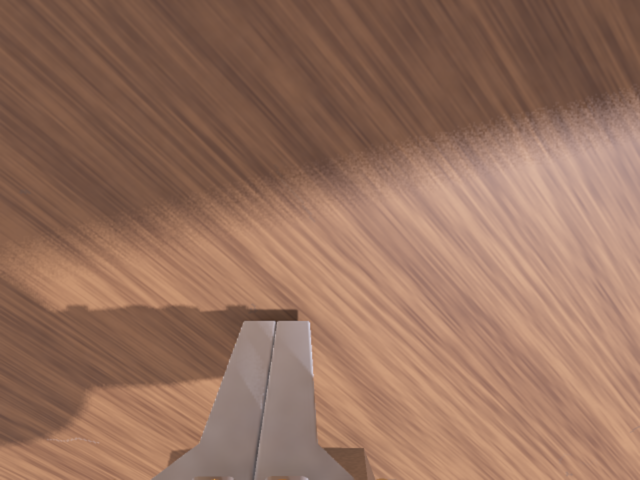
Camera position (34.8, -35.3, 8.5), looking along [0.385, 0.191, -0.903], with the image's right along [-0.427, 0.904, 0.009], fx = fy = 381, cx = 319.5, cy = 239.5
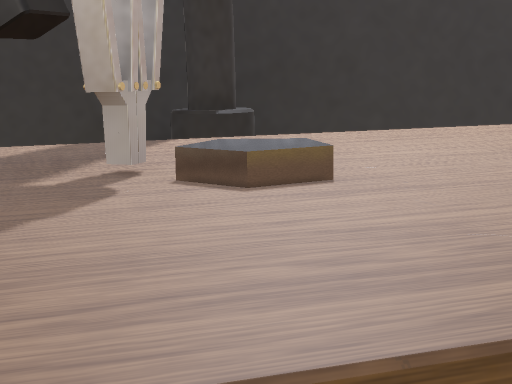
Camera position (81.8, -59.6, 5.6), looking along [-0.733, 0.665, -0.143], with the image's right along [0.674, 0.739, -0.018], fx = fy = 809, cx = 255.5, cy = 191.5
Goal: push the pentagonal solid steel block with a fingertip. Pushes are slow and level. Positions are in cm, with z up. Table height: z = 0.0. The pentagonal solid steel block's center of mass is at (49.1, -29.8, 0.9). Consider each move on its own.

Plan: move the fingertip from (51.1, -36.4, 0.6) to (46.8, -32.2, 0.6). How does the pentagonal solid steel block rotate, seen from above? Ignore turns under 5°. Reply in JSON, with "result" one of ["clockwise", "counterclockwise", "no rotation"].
{"result": "clockwise"}

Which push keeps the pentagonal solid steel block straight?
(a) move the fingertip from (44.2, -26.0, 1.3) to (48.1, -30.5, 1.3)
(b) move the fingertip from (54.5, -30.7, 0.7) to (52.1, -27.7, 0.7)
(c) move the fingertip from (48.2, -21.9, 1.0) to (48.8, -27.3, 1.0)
(c)

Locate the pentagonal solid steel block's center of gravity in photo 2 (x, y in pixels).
(256, 160)

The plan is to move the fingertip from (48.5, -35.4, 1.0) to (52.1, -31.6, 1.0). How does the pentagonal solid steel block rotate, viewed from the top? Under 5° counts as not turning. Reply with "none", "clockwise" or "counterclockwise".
counterclockwise

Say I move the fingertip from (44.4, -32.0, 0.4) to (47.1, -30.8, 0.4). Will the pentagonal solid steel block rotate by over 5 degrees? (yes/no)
no

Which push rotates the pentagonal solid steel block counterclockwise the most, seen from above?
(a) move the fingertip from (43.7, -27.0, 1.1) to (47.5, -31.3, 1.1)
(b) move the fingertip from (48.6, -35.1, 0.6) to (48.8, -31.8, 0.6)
(a)
